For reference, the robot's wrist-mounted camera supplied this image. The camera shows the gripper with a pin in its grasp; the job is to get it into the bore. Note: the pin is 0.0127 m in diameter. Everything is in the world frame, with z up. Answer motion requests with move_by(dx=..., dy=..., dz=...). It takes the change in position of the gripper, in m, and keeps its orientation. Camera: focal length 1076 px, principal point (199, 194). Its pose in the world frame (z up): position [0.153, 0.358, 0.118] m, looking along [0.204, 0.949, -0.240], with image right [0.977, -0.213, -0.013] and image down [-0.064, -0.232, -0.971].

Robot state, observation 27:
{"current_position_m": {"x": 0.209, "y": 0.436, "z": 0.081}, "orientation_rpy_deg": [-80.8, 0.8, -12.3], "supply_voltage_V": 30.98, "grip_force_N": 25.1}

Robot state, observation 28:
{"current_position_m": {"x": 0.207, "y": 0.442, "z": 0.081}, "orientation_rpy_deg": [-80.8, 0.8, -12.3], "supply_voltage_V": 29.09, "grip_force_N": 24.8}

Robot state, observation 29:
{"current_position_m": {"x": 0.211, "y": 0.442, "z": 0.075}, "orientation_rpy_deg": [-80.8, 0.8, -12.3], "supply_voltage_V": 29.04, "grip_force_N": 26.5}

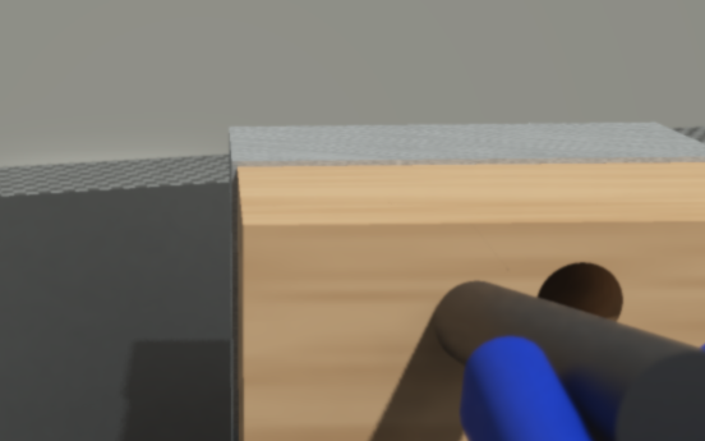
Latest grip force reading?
26.5 N
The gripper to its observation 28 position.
move_by(dx=-0.004, dy=0.000, dz=0.006)
